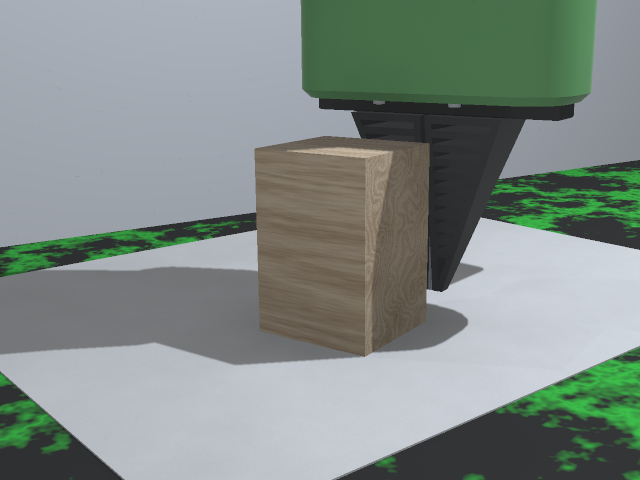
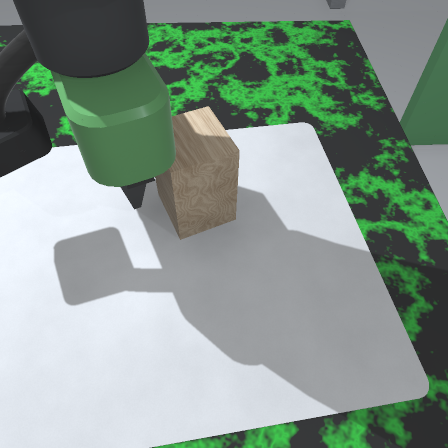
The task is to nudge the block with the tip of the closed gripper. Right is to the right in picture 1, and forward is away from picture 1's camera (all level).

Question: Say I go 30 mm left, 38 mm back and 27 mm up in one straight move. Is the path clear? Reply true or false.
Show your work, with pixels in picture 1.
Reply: Path of the gripper's tip: (433, 288) to (370, 252)
Height above the table: 8 mm to 34 mm
After 12 mm, a finger hits the block at (416, 142).
Answer: false
